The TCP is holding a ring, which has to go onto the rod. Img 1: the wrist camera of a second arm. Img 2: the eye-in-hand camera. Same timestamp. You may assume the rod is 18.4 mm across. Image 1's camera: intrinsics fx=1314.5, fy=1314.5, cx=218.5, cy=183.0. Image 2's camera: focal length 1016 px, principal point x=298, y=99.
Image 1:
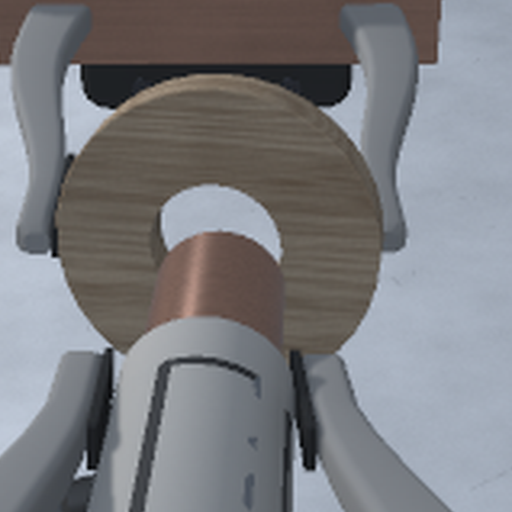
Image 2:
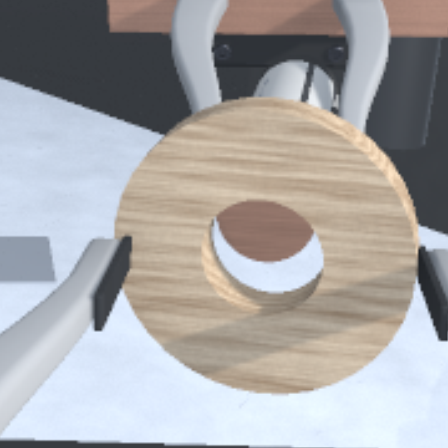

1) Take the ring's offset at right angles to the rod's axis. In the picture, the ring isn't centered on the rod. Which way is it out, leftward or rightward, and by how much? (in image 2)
Rightward, 1.7 mm

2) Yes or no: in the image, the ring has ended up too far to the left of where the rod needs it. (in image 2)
No

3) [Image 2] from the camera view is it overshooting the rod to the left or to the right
to the right

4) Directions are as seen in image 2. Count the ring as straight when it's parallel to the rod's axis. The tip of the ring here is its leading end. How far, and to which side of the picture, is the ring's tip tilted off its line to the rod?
5.2° to the right

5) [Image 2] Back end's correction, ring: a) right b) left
a

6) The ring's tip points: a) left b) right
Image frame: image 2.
b

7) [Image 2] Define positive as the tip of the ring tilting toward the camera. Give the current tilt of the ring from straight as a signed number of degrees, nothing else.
4.9

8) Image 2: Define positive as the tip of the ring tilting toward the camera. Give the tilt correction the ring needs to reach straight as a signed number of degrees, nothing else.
-4.9

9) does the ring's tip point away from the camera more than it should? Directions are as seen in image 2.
no
